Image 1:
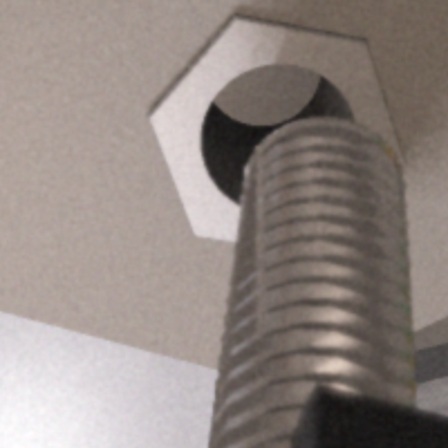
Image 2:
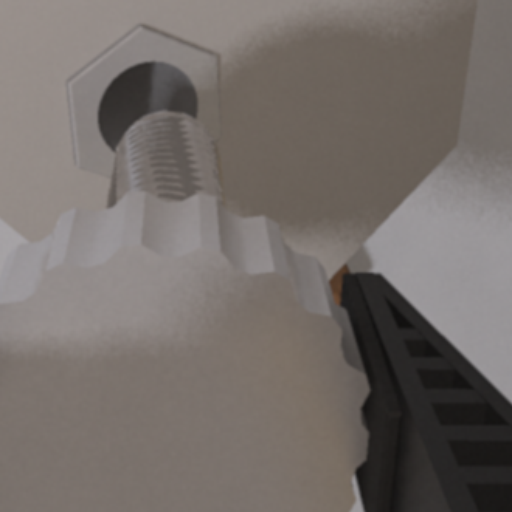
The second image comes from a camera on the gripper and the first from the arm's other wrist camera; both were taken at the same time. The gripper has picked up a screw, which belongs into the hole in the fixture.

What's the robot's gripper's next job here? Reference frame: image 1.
Tilt the screw's tail end 12° to the right and 17° nearer to the camera, pivoting on its leading end. Shift the screw 4.2 mm to the left and 3.0 mm nearer to the camera. Then slide it straight in.
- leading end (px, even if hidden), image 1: [325, 179]
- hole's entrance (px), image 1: [279, 141]
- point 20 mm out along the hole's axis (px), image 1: [289, 185]
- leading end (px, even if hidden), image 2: [167, 158]
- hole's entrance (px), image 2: [148, 111]
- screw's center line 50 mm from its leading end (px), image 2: [163, 286]
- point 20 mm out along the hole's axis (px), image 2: [184, 147]
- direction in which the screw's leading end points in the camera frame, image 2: [-0.06, -0.28, 0.96]
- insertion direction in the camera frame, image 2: [-0.40, -0.29, 0.87]
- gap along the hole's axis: 12.1 mm
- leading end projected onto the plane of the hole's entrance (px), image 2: [147, 136]
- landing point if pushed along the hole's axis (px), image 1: [315, 153]
